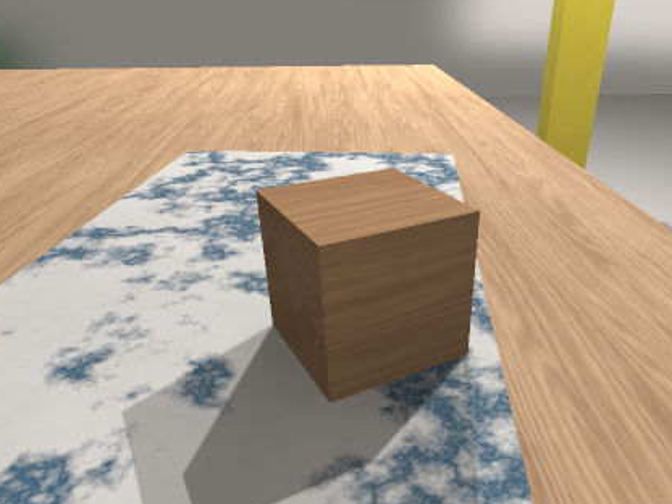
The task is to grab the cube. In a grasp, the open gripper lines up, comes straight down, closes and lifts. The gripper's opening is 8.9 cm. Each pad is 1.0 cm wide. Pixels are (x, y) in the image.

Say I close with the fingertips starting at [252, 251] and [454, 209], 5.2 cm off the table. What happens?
It's held firmly, and lifts cleanly.
